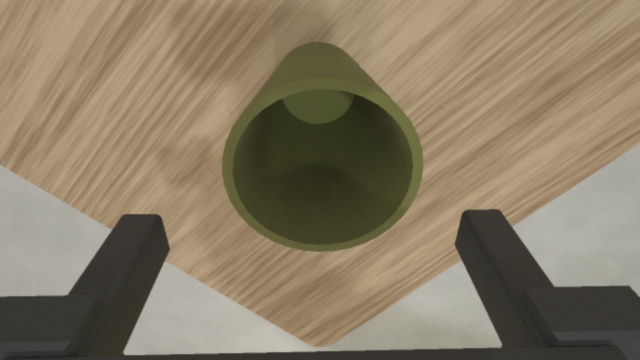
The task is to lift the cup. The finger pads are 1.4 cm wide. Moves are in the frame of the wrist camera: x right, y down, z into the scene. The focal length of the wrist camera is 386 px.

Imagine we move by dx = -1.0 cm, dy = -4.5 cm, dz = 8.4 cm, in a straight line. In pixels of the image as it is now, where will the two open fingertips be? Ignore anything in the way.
(214, 118) and (377, 117)

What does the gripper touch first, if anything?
The cup

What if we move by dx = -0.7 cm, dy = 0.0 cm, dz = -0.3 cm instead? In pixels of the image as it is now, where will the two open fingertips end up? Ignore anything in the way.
(135, 234) and (435, 230)

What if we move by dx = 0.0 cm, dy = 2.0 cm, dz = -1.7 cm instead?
(137, 330) and (483, 324)

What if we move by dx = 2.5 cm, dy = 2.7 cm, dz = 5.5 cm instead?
(278, 280) and (469, 277)

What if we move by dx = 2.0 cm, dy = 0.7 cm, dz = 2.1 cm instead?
(253, 244) and (494, 240)
